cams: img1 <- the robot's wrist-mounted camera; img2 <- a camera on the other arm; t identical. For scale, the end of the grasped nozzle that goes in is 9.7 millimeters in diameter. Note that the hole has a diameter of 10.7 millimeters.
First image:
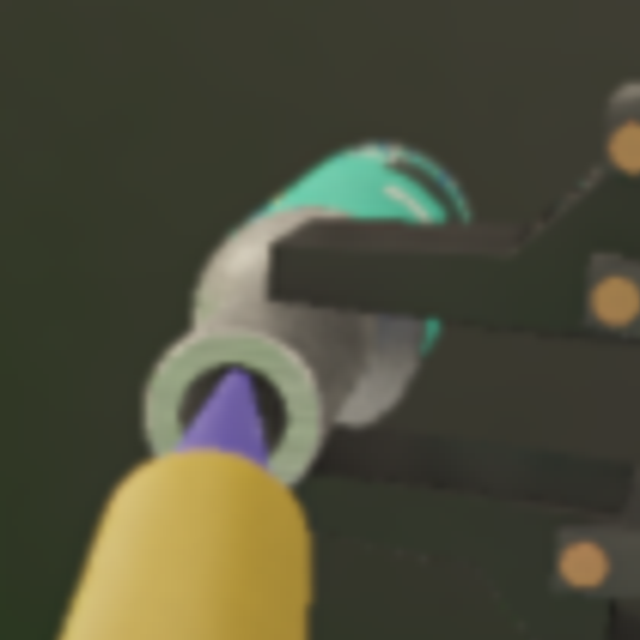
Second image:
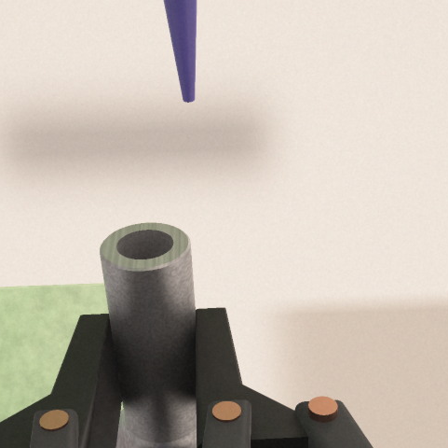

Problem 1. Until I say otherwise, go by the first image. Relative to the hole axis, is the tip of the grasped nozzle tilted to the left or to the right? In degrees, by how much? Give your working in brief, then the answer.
Tip at [237, 383]
50 mm back along its center line: [197, 585]
If it were straight, that would be at [85, 561]
The difference has a component of 110.6 px to the right
At about 16.93 px/mm, that's 110.6 / 16.93 = 6.5 mm
Its rear end leans asin(6.5 / 50) = 7° that way, so its tip points to the left
Final answer: 7° left
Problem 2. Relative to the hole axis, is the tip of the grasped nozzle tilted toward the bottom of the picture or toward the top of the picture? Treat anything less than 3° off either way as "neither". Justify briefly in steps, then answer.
Tip at [237, 383]
50 mm back along its center line: [197, 585]
If it were straight, that would be at [85, 561]
The difference has a component of 21.6 px toward the bottom of the picture
At about 16.44 px/mm, that's 21.6 / 16.44 = 1.3 mm
Its rear end leans asin(1.3 / 50) = 1° that way, so its tip points toward the top of the picture
Final answer: neither
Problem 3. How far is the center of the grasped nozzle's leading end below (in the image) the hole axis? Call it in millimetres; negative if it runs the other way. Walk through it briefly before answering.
Tip at [237, 383], hole at [232, 417]
Gap along the axis ≈ 29.2 mm
Pushed straight in, it lands at [292, 319]
Its miss has a component of 99.6 px toward the top of the picture
Scale that way ≈ 10.37 px/mm
Offset = 99.6 / 10.37 = 9.6 mm
Final answer: -9.6
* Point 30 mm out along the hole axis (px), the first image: [167, 498]
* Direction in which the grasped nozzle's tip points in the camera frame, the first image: [0.00, -0.30, 0.95]
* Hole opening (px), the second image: [144, 244]
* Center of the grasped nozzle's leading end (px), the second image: [188, 99]
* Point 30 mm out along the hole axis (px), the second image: [127, 87]
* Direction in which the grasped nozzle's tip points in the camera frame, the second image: [0.06, 0.75, 0.66]
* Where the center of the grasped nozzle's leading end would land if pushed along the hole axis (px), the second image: [199, 255]
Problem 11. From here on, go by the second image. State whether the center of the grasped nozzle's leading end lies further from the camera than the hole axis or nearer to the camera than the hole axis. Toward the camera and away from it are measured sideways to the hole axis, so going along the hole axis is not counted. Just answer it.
Nearer
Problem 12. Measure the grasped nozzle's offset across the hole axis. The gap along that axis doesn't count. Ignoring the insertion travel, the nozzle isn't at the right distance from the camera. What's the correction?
Move it farther from the camera.
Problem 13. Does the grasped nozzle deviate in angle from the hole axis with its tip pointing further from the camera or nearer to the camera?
Further
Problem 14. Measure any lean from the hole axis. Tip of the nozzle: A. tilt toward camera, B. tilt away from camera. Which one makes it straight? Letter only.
A
